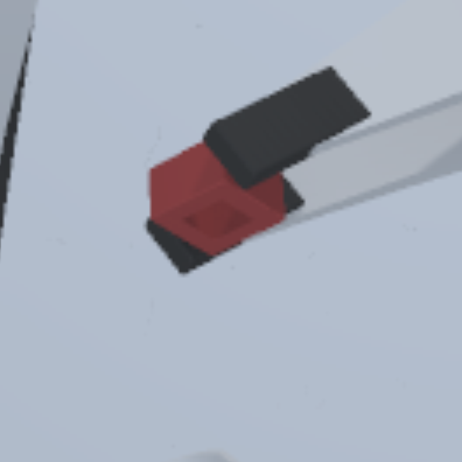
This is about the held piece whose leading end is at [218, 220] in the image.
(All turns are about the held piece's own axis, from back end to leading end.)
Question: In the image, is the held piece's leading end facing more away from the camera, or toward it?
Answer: toward
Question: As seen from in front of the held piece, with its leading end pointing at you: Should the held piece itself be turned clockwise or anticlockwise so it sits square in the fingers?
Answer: anticlockwise
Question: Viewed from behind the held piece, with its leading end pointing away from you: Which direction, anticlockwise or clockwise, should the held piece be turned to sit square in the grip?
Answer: clockwise
